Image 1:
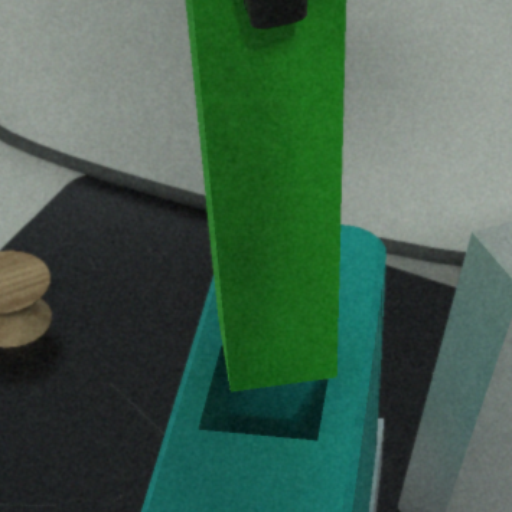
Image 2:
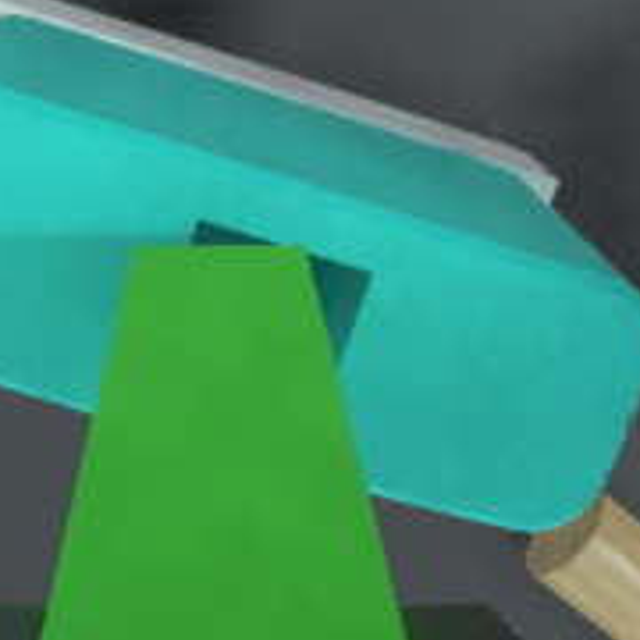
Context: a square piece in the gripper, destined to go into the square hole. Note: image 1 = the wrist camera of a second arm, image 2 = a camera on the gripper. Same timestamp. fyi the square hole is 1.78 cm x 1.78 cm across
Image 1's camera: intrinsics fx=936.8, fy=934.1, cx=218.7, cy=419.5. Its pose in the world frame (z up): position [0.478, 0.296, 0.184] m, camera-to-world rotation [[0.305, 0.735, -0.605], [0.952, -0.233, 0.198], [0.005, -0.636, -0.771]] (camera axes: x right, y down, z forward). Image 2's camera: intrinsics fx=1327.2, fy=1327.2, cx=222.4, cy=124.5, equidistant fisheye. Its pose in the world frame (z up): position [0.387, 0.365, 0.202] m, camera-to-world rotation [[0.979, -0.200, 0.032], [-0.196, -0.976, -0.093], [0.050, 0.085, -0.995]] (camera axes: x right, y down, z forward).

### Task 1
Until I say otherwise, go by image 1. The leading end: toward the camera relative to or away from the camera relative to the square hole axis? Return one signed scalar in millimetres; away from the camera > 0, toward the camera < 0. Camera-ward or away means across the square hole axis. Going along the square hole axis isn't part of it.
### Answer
+4.0
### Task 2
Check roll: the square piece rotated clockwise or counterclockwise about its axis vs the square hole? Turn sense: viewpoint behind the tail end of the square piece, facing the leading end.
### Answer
Counterclockwise
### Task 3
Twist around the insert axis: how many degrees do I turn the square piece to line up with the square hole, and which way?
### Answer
18°, clockwise
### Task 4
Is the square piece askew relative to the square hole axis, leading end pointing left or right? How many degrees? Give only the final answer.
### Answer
1° left
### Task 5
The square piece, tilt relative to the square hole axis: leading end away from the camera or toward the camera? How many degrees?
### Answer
1° toward
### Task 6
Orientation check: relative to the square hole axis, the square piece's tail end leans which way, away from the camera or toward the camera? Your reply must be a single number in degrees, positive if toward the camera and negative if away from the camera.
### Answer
-1
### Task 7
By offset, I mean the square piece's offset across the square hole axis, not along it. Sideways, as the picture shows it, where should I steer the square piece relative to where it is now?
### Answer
Further left
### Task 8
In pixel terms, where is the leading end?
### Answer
[275, 347]
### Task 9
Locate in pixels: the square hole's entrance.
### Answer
[267, 390]
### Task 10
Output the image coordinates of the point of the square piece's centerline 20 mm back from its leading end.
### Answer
[271, 241]
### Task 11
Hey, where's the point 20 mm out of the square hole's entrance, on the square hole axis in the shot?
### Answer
[258, 291]
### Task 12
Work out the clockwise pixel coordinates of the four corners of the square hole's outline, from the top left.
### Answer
[221, 345], [332, 353], [317, 440], [197, 429]
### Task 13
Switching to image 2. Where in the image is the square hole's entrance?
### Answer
[257, 329]
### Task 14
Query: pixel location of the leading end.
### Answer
[219, 325]
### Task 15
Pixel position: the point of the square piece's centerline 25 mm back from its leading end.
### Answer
[219, 427]
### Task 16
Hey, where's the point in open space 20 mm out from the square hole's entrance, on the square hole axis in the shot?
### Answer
[267, 409]
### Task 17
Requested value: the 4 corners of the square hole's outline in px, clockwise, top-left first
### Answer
[198, 218], [373, 272], [313, 434], [142, 384]
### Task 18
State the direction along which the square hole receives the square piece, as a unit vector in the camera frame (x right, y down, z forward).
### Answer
[-0.02, -0.18, 0.98]
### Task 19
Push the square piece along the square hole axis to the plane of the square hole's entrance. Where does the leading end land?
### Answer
[218, 308]
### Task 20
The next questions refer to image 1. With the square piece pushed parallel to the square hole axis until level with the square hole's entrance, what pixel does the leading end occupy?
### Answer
[277, 370]
